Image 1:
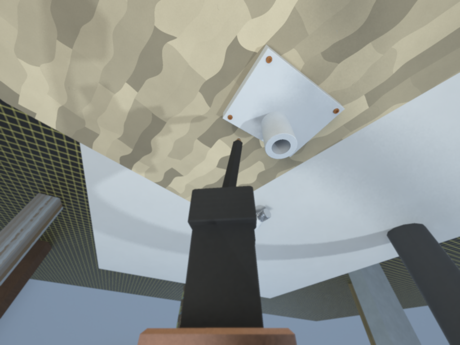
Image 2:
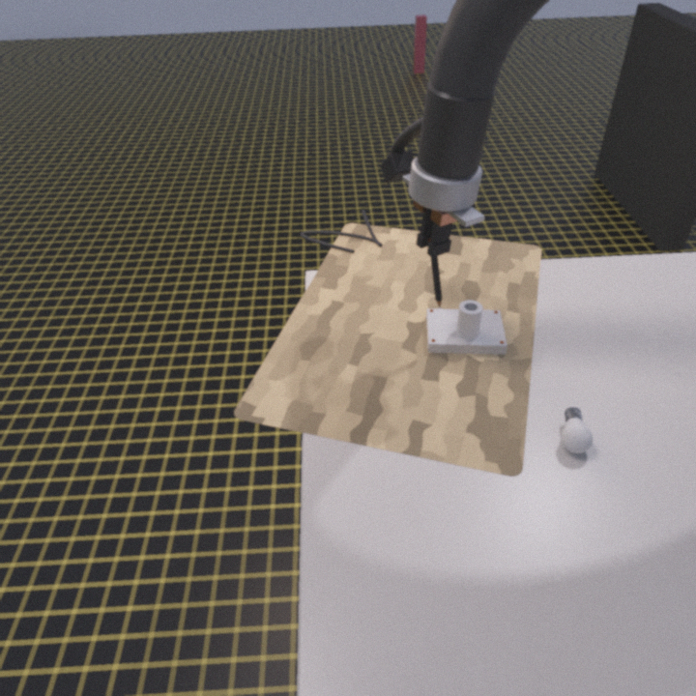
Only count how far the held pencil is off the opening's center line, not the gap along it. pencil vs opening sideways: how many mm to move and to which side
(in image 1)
32.7 mm, right
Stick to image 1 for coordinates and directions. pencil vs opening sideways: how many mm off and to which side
32.7 mm, left
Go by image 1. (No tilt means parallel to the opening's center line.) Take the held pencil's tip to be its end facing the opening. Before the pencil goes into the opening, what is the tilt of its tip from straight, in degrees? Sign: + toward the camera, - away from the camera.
-9.9°
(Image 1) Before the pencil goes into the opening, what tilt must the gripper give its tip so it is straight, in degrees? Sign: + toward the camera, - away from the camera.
+9.9°
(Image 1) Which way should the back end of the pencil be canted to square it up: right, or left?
It should be canted right.
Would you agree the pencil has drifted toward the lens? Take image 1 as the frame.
Yes
